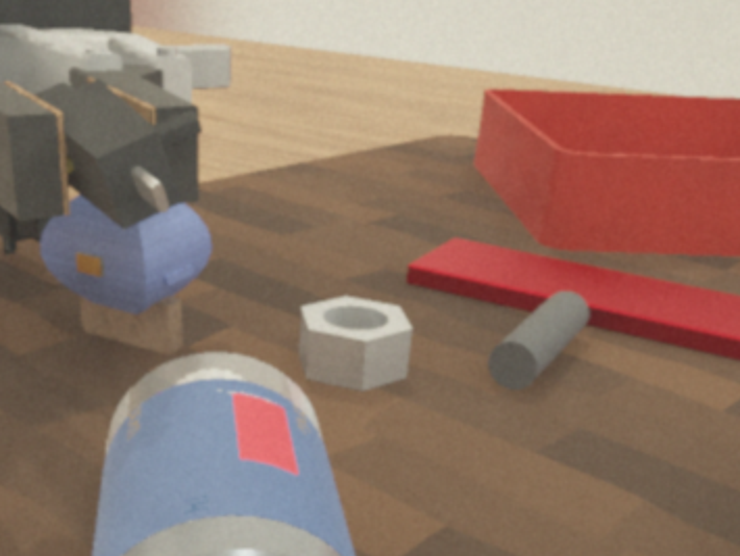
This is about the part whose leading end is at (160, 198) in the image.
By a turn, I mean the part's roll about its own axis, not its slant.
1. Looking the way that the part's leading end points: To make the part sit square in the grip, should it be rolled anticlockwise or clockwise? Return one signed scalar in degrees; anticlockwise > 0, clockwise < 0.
+19
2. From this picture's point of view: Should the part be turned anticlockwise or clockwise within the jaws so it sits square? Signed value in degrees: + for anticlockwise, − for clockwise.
-19
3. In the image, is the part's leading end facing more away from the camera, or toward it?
Toward
